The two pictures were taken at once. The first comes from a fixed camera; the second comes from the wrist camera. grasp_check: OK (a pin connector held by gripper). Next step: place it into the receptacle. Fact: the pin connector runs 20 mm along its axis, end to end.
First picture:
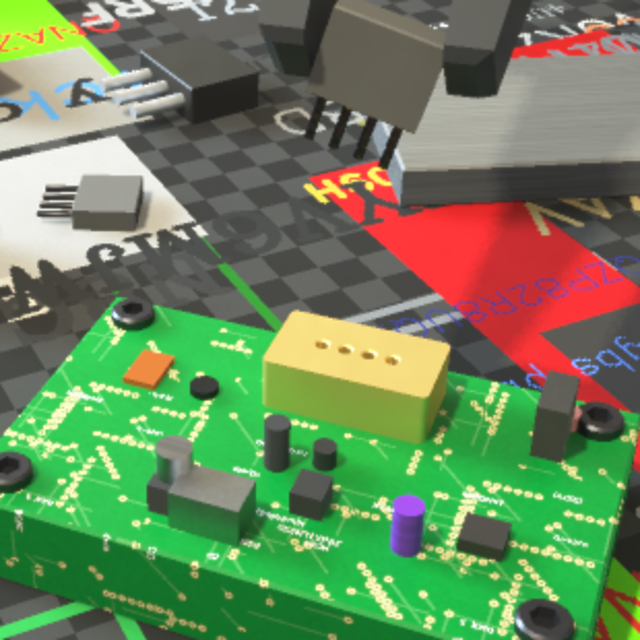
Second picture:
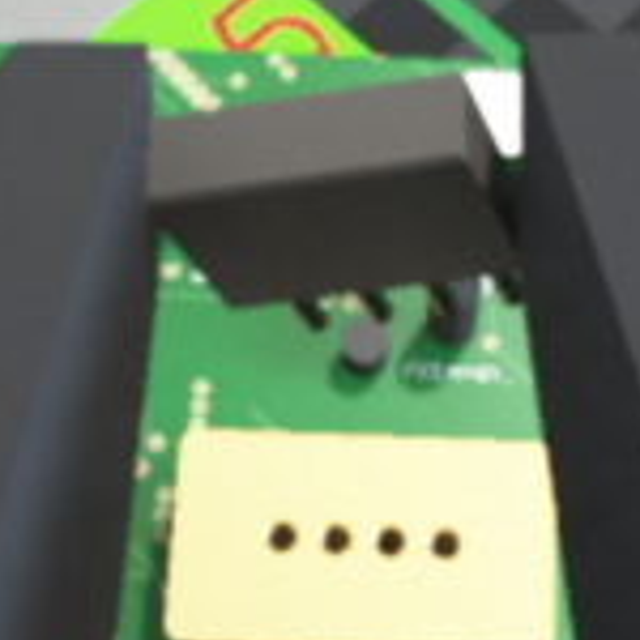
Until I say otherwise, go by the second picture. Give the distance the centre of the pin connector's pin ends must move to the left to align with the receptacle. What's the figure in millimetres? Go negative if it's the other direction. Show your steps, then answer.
Tip at (414,308), receptacle at (362,540)
Gap along the axis ≈ 33.3 mm
Pushed straight in, it lands at (403,507)
Its miss has a component of 39.4 px to the right
Scale that way ≈ 15.49 px/mm
Offset = 39.4 / 15.49 = 2.5 mm
=> 2.5
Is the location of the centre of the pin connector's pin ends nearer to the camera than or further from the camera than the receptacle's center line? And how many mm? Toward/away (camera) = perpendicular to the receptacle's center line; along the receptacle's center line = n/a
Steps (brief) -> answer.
The second picture: tip at (414,308), receptacle at (362,540)
The first picture: tip at (345,151), receptacle at (357,352)
Let g be the gap along the axis, d the offset away from the second picture's camera, and s the offset to the right in the second picture
s ≈ 2.5 mm
In the second picture it looks 11.8 mm out along the axis: 0.29 g + 0.96 d - 0.03 s = 11.8
In the first picture it looks 26.2 mm out along the axis: 0.81 g - 0.56 d + 0.15 s = 26.2
Solving: g = 33.4 mm, d = 2.3 mm
=> Further, 2.3 mm
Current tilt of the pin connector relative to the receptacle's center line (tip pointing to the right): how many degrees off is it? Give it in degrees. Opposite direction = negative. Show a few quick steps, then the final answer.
Tip at (414,308)
20 mm back along its center line: (300,137)
If it were straight, that would be at (423,133)
The difference has a component of 122.9 px to the left
At about 22.52 px/mm, that's 122.9 / 22.52 = 5.5 mm
Its upper end leans asin(5.5 / 20) = 16° that way, so its tip points to the right
=> 16
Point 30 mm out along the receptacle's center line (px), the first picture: (367,169)
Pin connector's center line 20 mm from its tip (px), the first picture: (395,20)
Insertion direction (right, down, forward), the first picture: [0.03, 0.86, 0.52]
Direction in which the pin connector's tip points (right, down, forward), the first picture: [-0.22, 0.77, 0.59]
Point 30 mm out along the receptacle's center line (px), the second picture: (363,371)
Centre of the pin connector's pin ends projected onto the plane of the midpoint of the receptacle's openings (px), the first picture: (335,356)
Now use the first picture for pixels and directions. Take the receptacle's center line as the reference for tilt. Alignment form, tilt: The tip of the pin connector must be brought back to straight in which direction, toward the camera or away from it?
The tip must be brought back 4° toward the camera.
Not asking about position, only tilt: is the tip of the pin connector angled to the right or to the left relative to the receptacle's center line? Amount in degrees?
Left, 15°
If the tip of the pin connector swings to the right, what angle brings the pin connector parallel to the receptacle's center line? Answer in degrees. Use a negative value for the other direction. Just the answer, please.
15
